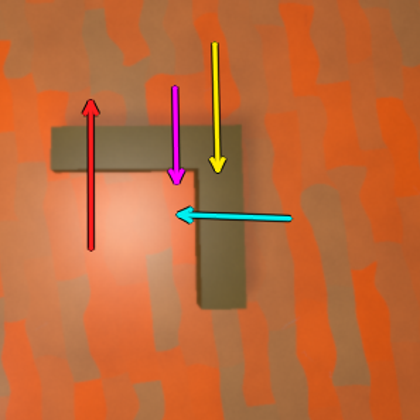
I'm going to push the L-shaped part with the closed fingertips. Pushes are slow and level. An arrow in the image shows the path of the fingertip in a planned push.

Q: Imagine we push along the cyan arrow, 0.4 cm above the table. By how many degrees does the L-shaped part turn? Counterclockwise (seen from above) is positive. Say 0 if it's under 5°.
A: -13
